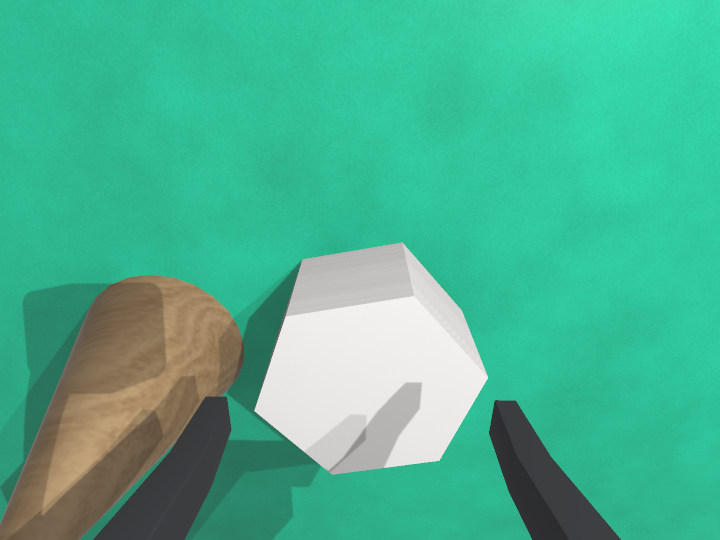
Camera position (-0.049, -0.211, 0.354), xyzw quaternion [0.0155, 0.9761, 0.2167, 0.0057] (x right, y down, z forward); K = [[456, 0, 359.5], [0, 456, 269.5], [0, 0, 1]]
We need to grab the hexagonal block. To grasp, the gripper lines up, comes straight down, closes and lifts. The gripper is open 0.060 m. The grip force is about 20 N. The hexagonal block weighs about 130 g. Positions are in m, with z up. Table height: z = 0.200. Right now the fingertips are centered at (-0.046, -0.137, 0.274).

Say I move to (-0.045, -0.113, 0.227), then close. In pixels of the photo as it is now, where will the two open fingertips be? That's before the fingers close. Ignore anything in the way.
(273, 371) and (448, 373)

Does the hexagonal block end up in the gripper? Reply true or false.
false

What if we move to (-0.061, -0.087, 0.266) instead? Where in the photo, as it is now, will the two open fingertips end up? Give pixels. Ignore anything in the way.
(313, 527) and (520, 529)

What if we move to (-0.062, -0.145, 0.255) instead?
(304, 337) and (538, 340)
